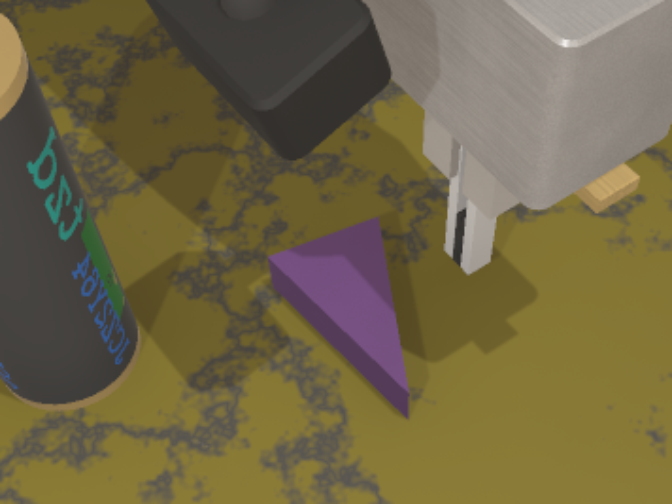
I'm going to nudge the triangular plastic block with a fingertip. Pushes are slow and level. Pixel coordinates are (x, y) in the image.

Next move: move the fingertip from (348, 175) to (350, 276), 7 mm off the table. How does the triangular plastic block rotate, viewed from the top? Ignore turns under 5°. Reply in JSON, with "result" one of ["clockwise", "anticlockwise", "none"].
{"result": "none"}
